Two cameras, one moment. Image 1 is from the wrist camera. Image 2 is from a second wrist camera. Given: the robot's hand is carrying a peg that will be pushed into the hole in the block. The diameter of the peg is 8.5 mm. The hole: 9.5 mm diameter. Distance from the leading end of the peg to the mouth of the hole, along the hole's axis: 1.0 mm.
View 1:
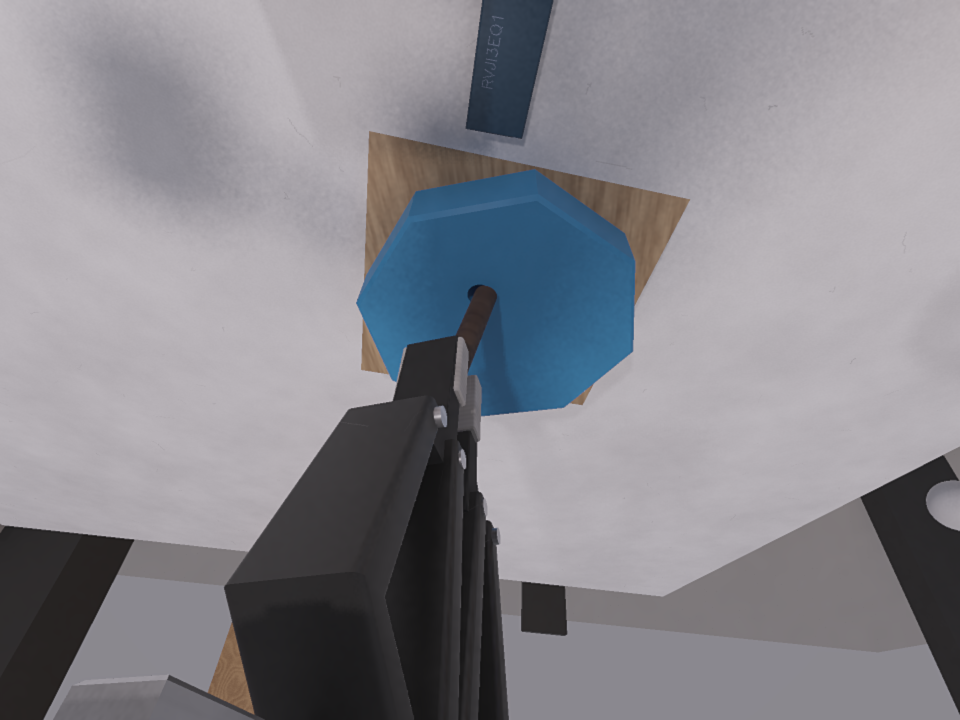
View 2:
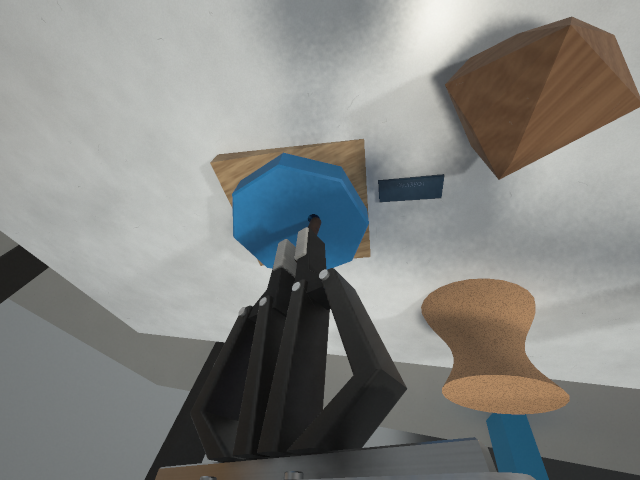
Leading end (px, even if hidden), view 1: [486, 294]
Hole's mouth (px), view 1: [479, 294]
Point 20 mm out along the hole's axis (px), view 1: [477, 328]
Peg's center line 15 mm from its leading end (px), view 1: [475, 319]
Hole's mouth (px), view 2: [313, 219]
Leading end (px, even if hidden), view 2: [316, 222]
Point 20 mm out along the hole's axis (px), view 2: [311, 235]
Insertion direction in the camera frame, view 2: [0.06, -0.66, 0.75]
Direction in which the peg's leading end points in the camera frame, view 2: [0.16, -0.49, 0.86]
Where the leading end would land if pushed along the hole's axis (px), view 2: [316, 221]
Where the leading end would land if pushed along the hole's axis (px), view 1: [486, 292]
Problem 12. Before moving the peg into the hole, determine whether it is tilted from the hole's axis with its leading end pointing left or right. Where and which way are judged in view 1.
Right
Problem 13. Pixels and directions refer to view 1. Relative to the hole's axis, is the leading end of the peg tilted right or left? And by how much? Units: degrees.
13 deg right
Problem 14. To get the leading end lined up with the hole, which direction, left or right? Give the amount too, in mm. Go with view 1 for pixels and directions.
2.5 mm left
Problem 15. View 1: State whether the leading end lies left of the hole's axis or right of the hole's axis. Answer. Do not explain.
Right
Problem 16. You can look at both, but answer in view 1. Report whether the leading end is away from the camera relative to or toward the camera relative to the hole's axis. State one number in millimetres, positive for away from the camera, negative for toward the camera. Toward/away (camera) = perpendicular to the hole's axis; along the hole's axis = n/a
-1.1
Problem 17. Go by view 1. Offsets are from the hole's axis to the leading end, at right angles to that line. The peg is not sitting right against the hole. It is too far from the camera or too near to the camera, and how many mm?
Too near to the camera, by 1.1 mm.
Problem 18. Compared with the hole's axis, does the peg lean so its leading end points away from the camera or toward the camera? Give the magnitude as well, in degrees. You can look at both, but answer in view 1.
2 deg toward
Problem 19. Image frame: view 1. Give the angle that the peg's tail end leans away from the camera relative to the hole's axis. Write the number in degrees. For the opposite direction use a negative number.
2
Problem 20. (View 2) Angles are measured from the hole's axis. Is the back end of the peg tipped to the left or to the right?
left
